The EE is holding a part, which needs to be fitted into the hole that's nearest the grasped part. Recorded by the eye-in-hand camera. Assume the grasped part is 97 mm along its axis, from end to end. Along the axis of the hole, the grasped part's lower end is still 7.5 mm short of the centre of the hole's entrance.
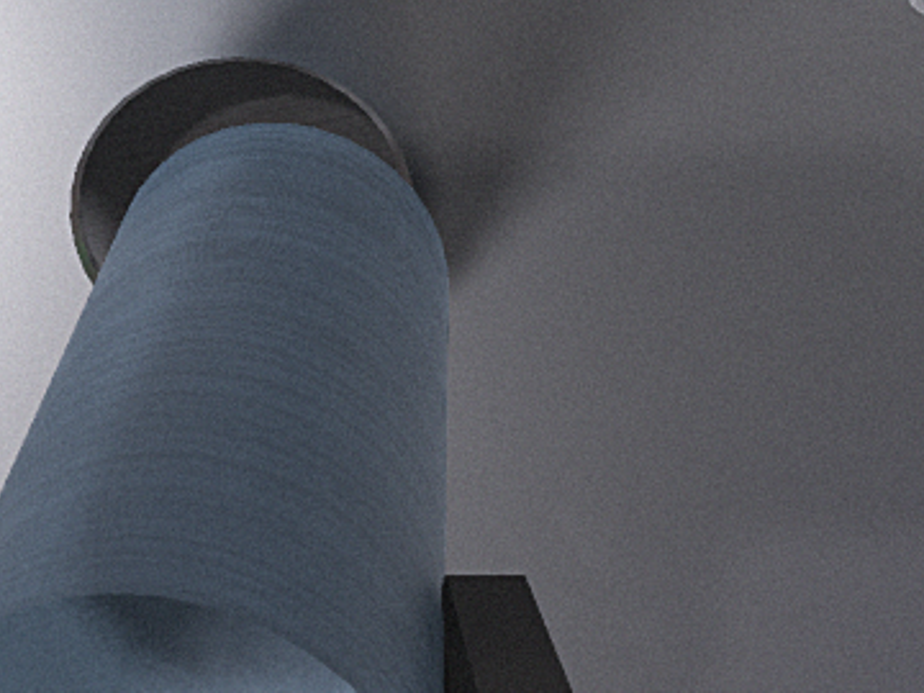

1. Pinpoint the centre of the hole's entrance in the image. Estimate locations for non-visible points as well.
(241, 214)
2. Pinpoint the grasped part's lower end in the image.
(279, 280)
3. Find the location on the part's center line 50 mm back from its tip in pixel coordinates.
(230, 499)
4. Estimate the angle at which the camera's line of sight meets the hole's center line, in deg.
29°
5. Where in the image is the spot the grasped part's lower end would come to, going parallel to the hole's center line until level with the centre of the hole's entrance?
(276, 249)
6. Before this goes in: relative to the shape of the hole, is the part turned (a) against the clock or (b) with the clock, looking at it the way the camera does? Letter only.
b
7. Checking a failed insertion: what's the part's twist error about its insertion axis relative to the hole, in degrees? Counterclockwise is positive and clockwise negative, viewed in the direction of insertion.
-3°
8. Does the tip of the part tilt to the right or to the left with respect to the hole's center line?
right
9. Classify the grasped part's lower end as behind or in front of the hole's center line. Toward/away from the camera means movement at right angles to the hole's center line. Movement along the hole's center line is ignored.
behind
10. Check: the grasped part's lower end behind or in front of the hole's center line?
behind
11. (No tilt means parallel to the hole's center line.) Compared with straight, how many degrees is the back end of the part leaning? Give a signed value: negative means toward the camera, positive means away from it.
-6°
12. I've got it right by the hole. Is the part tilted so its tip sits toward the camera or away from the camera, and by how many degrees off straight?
Tip away from the camera, 6°
